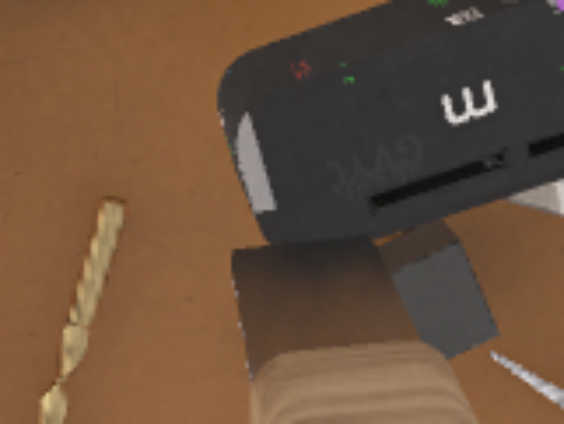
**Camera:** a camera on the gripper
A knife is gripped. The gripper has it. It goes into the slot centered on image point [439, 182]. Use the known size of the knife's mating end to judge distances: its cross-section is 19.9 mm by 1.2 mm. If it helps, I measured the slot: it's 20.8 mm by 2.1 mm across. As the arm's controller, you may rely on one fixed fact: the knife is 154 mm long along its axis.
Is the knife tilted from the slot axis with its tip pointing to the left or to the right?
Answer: right

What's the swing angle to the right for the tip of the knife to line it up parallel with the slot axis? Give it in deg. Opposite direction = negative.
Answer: -2

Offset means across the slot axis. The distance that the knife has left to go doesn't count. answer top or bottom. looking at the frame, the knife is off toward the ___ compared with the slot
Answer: bottom

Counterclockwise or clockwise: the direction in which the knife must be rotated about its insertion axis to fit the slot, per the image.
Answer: counterclockwise

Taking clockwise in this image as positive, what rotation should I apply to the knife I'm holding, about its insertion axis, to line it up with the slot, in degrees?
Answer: -12°
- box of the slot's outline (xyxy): [371, 153, 508, 210]
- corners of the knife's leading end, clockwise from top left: (234, 249), (363, 235), (364, 239), (234, 253)
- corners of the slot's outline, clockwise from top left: (371, 197), (505, 153), (508, 166), (375, 210)
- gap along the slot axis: 25 mm
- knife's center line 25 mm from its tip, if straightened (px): (322, 293)
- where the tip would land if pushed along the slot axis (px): (278, 202)
